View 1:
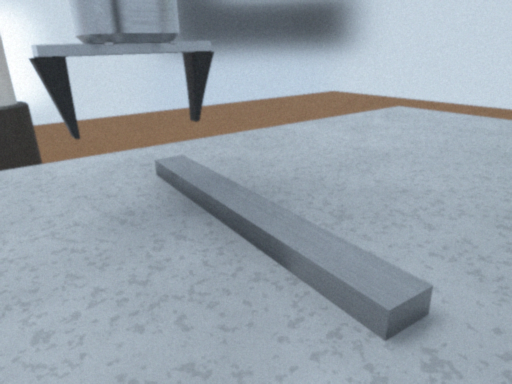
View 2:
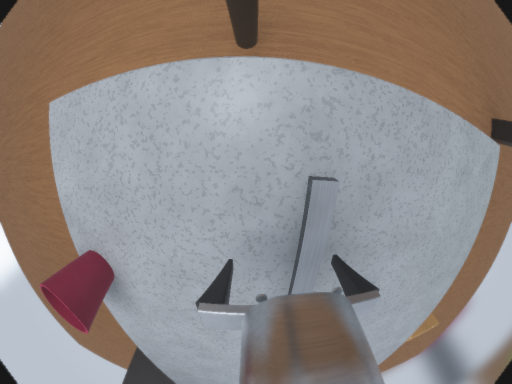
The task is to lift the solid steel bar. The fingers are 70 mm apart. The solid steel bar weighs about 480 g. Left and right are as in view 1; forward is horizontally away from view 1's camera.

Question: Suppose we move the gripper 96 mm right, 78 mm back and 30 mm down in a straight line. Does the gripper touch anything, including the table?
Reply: No.
